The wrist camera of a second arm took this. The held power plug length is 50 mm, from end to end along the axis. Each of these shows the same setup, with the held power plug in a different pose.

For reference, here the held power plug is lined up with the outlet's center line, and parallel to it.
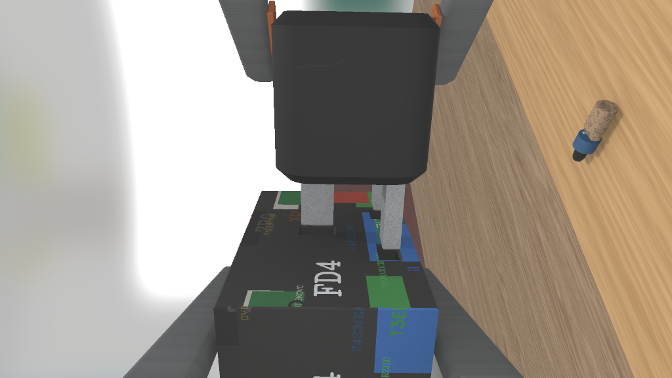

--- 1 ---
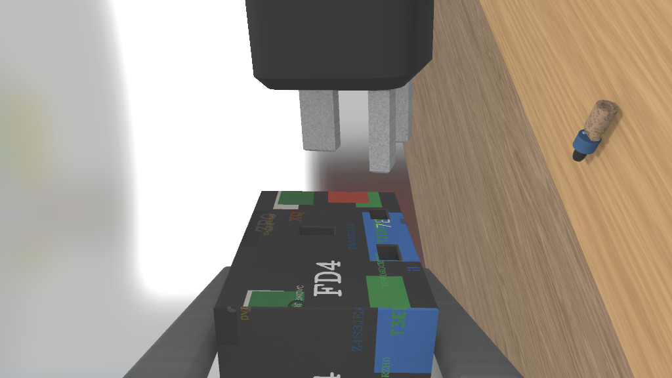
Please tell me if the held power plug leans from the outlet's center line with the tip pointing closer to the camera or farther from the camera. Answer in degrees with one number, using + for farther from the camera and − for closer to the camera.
1

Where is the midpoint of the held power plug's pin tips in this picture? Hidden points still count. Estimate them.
(352, 150)

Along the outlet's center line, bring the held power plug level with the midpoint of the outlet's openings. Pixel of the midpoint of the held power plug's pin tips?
(349, 236)

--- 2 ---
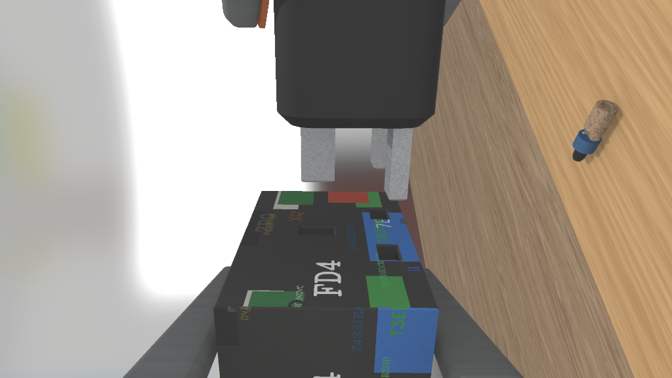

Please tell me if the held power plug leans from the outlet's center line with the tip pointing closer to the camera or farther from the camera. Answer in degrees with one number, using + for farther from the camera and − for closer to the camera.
0

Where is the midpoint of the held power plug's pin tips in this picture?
(348, 179)

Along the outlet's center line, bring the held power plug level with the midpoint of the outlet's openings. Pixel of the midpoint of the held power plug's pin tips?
(346, 230)

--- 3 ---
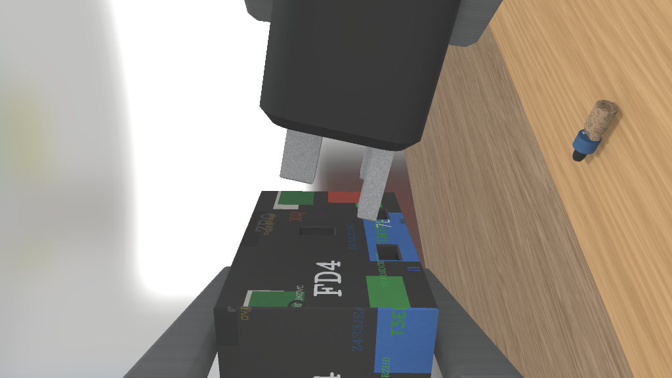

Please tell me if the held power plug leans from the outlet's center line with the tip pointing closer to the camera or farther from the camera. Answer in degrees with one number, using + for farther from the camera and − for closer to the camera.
3

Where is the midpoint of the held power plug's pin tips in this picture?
(327, 185)

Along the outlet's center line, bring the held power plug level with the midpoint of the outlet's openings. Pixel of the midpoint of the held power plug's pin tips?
(327, 236)
